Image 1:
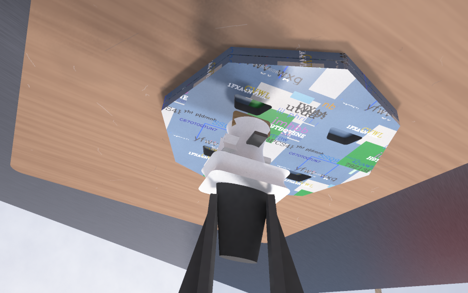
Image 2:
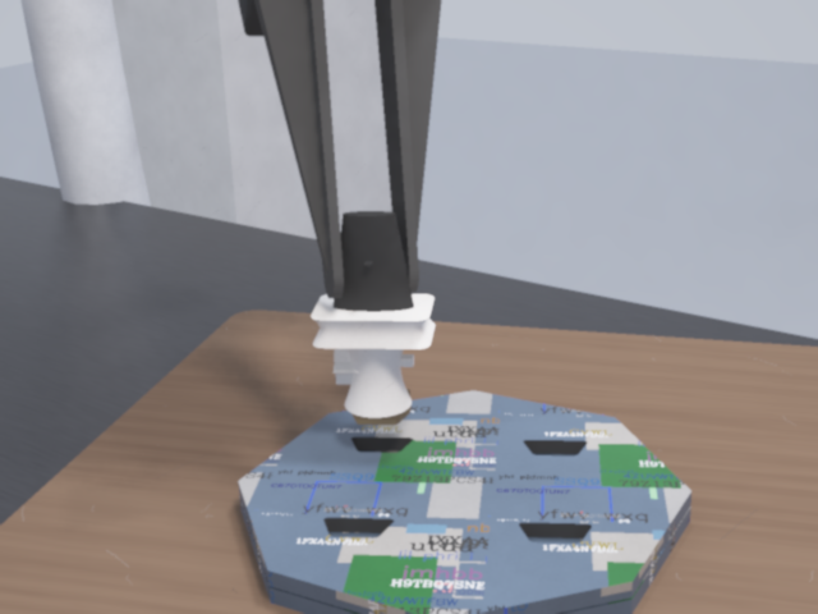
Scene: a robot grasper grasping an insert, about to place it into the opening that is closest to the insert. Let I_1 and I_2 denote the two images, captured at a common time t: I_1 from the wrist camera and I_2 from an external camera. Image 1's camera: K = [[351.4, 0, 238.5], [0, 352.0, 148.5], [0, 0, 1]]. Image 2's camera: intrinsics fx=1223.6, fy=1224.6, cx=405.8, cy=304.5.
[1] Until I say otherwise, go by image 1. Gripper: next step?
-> It's lined up and straight, so guide it straight in.
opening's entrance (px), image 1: (250, 106)
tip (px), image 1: (248, 121)
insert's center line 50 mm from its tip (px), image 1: (242, 207)
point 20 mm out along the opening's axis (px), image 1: (248, 135)
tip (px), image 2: (378, 418)
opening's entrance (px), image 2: (380, 444)
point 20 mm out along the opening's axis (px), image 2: (377, 392)
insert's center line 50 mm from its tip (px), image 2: (372, 281)
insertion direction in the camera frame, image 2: [0.04, 0.93, 0.35]
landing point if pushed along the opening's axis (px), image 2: (380, 445)
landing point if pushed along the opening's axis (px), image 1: (250, 106)

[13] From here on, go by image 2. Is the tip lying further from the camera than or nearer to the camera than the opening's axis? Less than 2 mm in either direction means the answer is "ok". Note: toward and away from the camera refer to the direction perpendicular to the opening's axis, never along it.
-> ok
